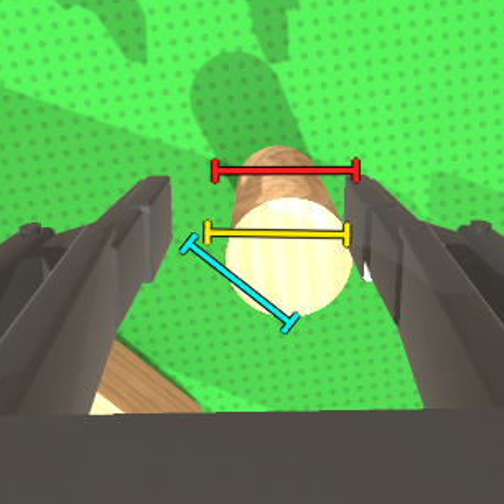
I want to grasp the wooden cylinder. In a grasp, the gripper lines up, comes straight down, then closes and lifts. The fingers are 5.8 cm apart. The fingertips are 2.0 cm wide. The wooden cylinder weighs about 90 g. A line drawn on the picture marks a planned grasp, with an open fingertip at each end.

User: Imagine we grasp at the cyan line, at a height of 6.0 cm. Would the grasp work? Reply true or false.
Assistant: false
